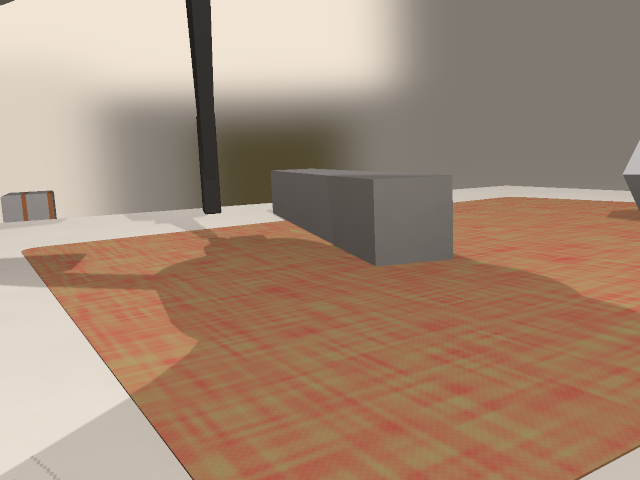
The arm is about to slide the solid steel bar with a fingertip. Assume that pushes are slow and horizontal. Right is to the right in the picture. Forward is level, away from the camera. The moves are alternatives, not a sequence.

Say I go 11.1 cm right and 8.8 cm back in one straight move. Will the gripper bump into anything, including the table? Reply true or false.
true

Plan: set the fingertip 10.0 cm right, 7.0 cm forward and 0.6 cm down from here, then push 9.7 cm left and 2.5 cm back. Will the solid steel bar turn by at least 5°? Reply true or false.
true

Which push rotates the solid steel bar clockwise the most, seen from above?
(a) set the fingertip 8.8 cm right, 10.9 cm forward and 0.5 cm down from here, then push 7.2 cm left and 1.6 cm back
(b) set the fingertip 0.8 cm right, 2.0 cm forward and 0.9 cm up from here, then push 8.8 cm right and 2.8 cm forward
(b)

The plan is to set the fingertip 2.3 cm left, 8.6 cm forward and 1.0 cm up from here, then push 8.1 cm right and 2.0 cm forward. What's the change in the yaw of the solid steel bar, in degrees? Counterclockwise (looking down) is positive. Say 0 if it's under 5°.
-18

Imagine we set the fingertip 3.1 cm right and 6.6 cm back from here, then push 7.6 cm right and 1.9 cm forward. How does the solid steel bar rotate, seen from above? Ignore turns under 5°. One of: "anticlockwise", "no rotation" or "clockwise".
anticlockwise

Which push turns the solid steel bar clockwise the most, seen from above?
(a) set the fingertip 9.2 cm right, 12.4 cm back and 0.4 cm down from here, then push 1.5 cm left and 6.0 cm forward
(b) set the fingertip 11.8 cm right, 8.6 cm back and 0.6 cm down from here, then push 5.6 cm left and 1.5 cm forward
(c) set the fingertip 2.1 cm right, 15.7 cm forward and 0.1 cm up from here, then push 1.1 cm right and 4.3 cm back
(b)
